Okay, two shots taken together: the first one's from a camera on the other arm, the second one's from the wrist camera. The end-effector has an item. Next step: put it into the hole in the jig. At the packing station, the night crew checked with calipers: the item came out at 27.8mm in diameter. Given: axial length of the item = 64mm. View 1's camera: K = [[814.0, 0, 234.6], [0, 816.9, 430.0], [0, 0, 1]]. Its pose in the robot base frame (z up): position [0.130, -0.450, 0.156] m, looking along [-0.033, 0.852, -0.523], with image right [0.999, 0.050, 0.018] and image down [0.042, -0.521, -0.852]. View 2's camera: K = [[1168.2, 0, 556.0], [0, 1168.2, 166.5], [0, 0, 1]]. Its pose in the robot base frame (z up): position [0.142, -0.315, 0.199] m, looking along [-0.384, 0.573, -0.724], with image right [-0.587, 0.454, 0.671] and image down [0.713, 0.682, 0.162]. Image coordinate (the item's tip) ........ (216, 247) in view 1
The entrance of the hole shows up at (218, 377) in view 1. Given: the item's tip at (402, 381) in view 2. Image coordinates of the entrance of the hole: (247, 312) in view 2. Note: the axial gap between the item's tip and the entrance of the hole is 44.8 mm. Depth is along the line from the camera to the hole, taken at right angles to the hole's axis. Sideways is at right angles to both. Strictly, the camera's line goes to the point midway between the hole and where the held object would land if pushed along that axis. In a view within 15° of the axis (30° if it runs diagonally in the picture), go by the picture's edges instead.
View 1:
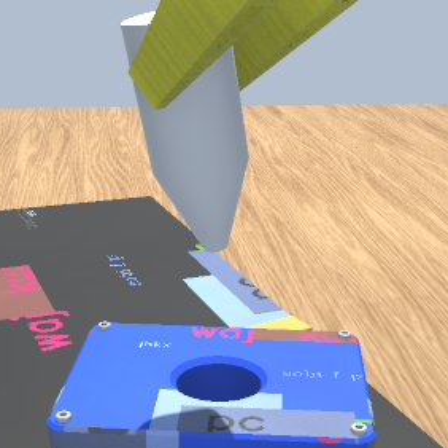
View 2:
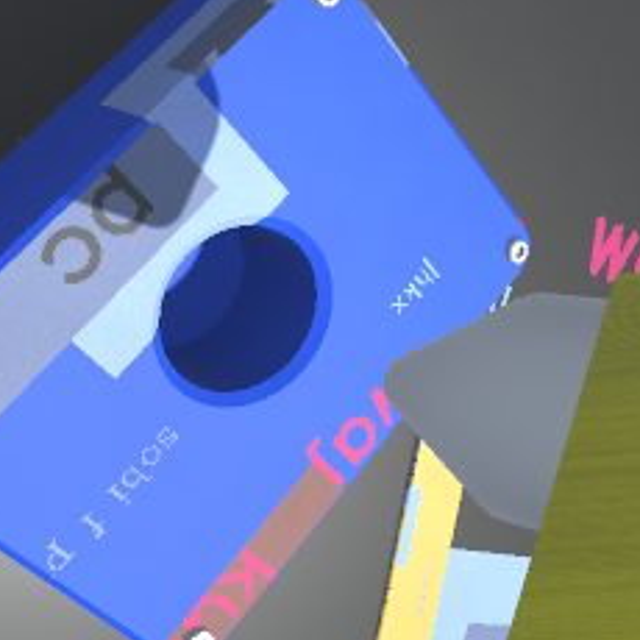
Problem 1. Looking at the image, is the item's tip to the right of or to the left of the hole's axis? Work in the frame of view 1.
Left
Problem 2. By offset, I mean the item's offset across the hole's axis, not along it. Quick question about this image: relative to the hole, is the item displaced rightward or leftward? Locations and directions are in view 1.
It's displaced leftward.
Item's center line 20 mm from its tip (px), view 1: (204, 181)
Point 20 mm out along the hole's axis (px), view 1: (219, 321)
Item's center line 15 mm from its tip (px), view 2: (479, 395)
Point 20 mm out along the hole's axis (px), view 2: (310, 345)
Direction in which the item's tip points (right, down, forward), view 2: [-0.74, 0.00, 0.67]
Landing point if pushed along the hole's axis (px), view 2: (245, 300)
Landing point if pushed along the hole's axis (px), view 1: (215, 379)
